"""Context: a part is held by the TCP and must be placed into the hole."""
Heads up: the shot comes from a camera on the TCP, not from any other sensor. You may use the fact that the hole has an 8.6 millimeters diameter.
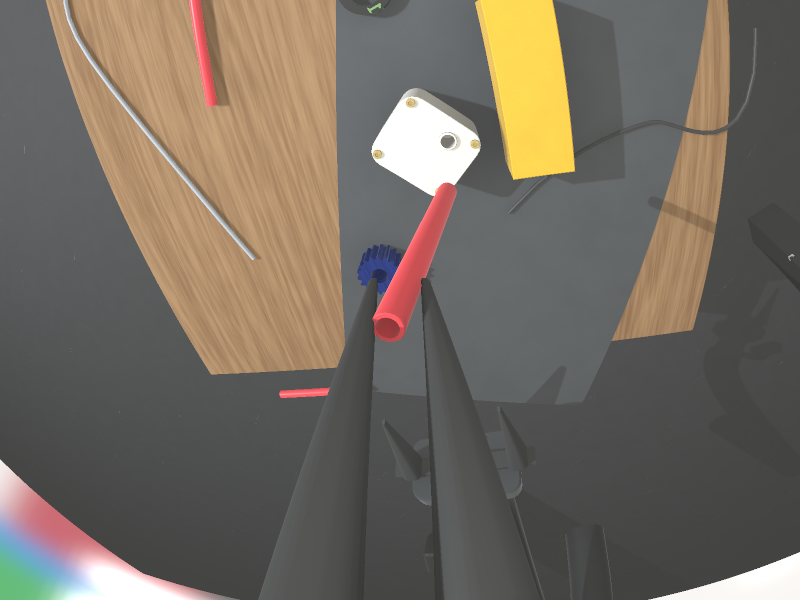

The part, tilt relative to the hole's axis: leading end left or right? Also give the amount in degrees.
Right, 7.9 degrees
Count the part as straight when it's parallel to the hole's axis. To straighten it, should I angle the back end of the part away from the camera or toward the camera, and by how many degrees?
Away from the camera, 4.0 degrees
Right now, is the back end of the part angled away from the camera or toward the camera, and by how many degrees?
Toward the camera, 4.0 degrees
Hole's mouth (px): [447, 141]
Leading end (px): [447, 191]
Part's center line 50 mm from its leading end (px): [426, 239]
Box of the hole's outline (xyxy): [440, 134, 455, 148]
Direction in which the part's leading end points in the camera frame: [0.23, -0.54, 0.81]
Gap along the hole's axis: 79.2 mm
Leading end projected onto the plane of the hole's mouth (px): [446, 142]
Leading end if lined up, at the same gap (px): [449, 190]
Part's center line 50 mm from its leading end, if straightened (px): [448, 249]
